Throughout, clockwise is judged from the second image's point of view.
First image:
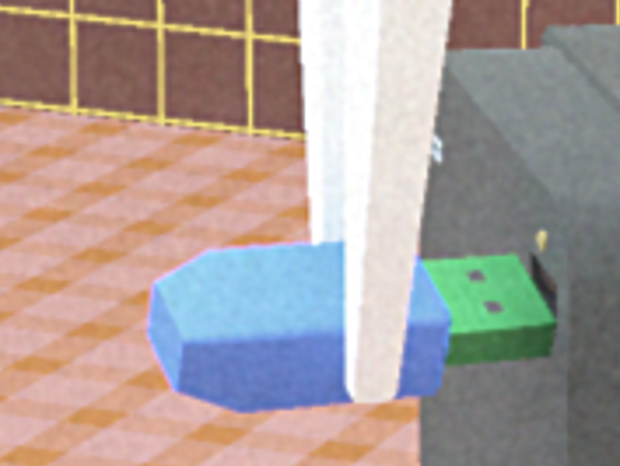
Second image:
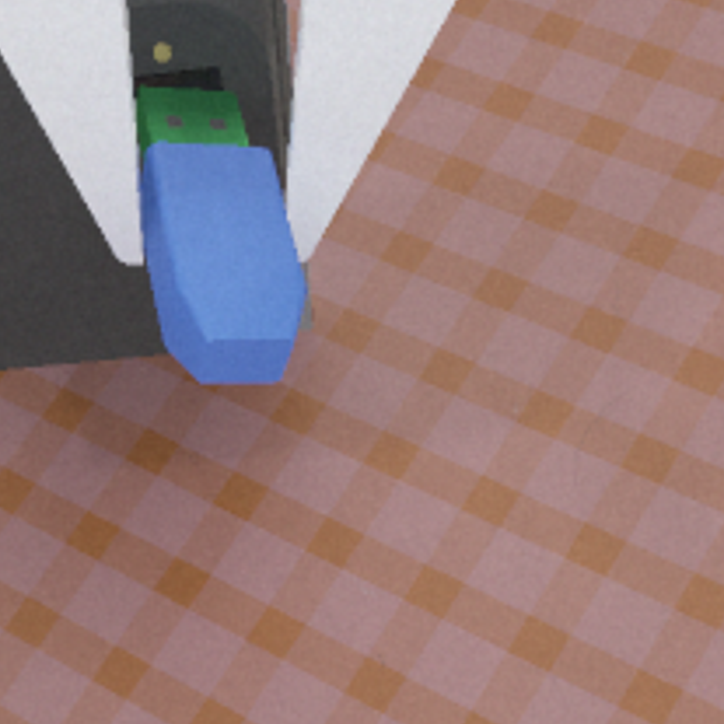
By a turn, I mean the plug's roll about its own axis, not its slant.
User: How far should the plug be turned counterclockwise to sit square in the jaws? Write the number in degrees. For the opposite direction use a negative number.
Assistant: 12.1
